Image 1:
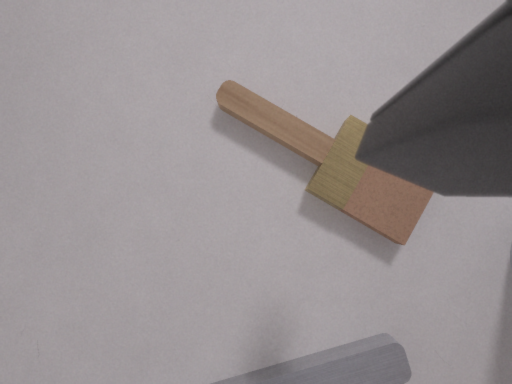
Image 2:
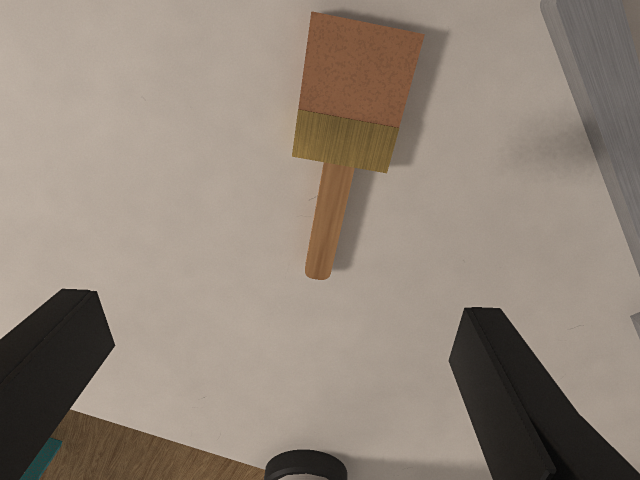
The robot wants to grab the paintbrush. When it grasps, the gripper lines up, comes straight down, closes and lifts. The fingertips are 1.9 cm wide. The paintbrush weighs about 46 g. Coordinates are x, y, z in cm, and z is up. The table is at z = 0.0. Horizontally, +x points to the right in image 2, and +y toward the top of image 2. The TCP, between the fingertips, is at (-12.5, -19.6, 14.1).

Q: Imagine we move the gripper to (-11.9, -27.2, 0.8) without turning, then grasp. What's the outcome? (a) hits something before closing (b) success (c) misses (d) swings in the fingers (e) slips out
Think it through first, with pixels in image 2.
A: Open fingertips: (252, 272) and (384, 278)
Their height above the table: 0.8 cm
Way in: clear.
The fingers overlap it by 0.4 cm from their tips.
Width at the pads: 1.7 cm
Once gripped, the pads press on it head-on.
Weight: about 46 g
Center of mass: (342, 145), 8.8 cm horizontally from the middle of where it's gripped
The pads can hold that.
Answer: b
